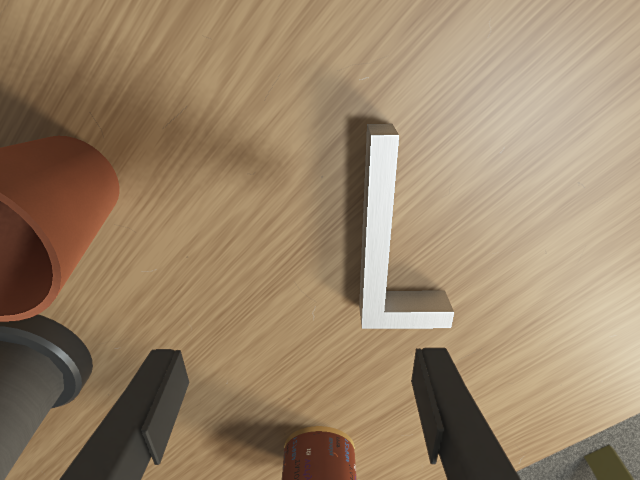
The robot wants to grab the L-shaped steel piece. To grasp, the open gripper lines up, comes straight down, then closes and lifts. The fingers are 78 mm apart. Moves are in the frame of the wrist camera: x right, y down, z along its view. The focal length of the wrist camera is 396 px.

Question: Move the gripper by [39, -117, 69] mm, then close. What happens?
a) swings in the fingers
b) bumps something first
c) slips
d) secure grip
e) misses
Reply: e

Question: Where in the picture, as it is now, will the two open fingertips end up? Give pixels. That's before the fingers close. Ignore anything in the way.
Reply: [306, 97] and [458, 94]

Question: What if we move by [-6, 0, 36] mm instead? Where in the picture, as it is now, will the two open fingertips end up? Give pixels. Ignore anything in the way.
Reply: [199, 339] and [379, 338]

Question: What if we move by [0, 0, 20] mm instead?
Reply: [202, 349] and [401, 348]

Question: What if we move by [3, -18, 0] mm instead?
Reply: [193, 314] and [421, 312]

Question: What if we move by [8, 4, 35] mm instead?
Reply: [231, 348] and [413, 347]

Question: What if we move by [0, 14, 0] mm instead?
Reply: [185, 406] and [413, 405]

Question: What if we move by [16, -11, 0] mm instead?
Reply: [232, 333] and [460, 332]

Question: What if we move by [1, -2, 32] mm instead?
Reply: [213, 338] and [398, 337]

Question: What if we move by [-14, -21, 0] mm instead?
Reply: [144, 305] and [371, 303]
